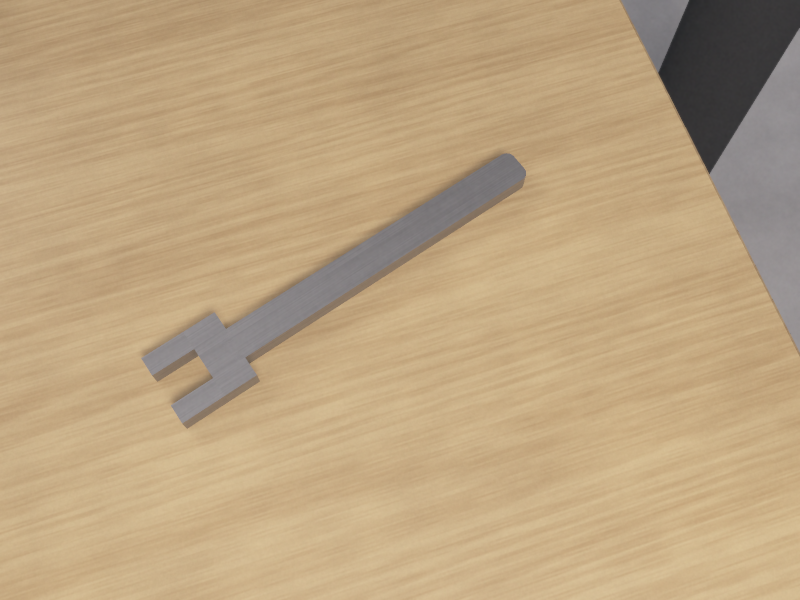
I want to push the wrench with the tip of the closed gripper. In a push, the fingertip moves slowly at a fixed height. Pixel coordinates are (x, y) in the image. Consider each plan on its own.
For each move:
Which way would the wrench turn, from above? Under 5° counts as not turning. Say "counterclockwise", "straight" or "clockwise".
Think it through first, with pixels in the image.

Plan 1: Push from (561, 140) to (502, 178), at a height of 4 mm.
Center of mass: (333, 285)
The line of the push goes through the center of mass.
That leaves almost no lever to turn it.
Answer: straight

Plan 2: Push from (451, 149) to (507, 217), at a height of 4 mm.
Center of mass: (333, 285)
Looking along the push, its line passes 84 mm left of the center of mass.
Pushing on the left turns it clockwise.
Answer: clockwise
